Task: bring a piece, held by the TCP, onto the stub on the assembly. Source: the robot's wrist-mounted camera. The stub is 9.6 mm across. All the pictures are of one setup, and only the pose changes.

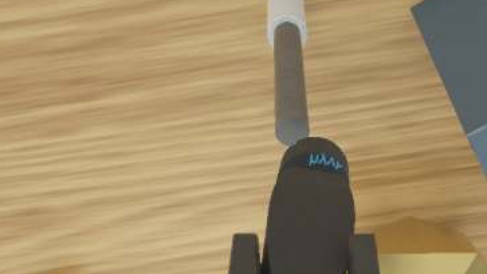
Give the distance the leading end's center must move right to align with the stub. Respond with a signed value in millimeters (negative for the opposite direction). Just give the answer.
-5.2

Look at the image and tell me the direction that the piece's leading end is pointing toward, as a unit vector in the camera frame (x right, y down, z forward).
[0.03, -0.49, 0.87]

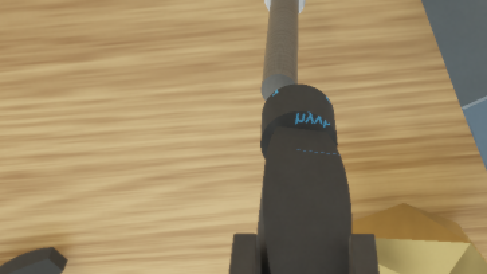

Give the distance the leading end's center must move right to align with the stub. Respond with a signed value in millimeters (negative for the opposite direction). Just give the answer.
-5.1

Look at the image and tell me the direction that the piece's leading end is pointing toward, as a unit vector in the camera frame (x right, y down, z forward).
[-0.04, -0.71, 0.70]

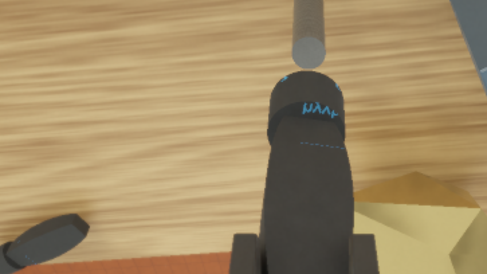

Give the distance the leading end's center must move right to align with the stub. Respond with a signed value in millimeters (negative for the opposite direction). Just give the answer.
0.4

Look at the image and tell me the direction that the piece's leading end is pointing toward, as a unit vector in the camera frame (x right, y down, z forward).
[0.00, -0.76, 0.65]

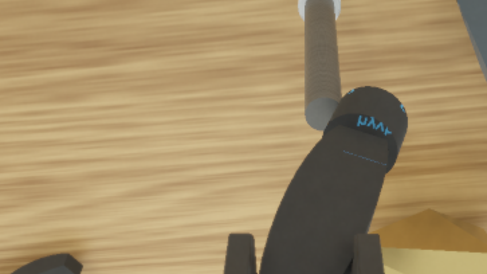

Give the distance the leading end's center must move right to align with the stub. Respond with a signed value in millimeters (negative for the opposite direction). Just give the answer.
-11.6

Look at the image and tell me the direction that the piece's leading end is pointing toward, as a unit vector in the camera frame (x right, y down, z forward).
[0.30, -0.69, 0.66]

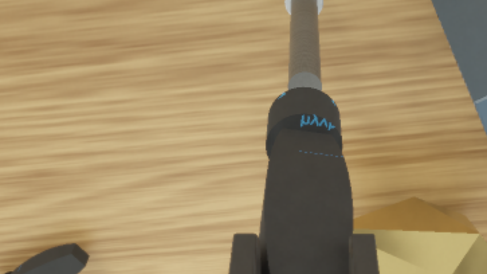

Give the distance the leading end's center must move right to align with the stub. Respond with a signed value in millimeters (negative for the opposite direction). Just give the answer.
0.3

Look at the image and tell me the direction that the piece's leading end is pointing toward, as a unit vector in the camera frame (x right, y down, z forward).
[-0.01, -0.70, 0.71]

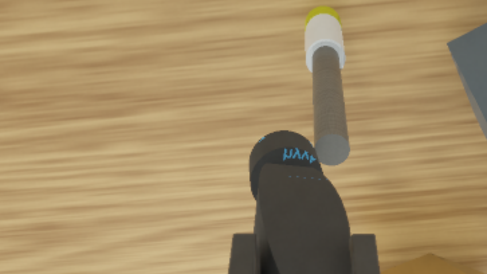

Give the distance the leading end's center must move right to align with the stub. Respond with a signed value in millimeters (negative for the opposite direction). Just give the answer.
12.9

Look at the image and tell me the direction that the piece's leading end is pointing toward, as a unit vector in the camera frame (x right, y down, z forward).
[-0.12, -0.51, 0.85]

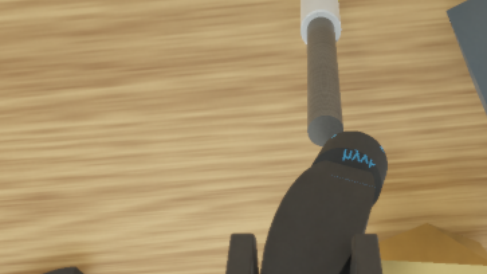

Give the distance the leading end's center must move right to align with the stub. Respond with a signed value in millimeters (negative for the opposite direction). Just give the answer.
-6.6

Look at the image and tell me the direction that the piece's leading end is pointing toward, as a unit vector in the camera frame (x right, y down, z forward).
[0.22, -0.51, 0.83]
